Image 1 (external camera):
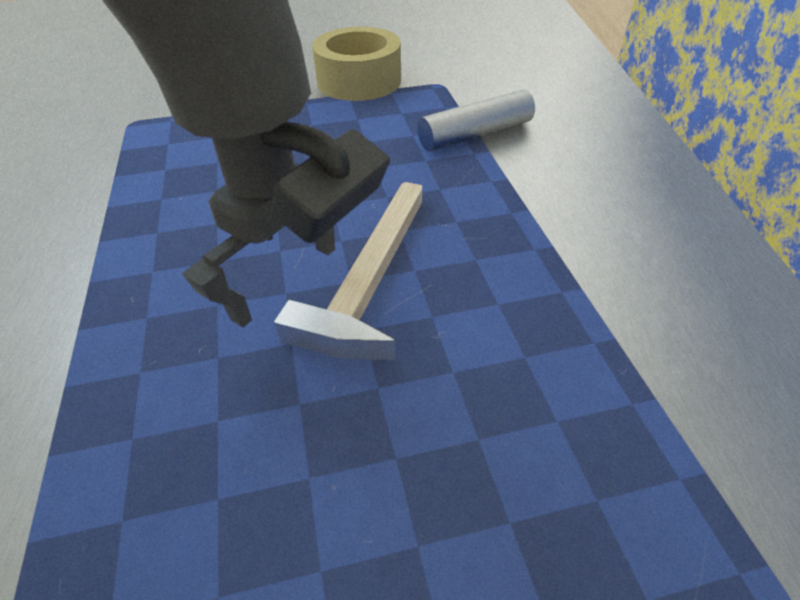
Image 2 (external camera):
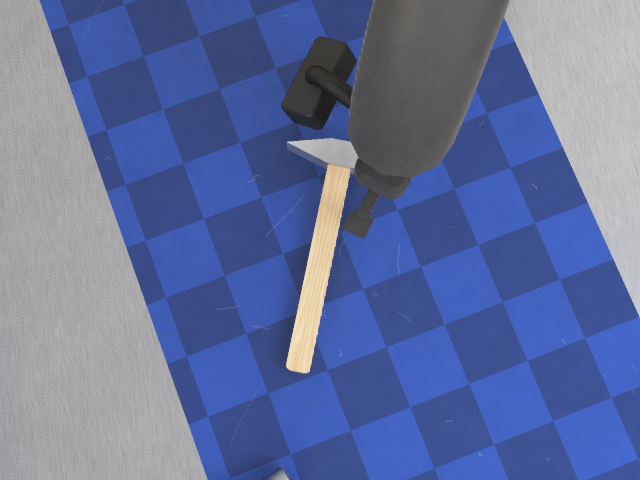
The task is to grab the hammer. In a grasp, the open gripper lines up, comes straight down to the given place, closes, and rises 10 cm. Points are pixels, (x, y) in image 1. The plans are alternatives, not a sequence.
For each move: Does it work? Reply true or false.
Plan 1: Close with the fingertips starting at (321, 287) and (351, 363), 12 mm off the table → true
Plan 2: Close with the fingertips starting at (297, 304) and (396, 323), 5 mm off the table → true
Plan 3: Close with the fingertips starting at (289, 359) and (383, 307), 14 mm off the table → true
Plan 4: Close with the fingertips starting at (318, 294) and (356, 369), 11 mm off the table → true
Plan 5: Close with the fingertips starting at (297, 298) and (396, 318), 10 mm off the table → true
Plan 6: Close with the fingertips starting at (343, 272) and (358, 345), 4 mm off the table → false
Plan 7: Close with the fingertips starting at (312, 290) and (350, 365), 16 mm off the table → true
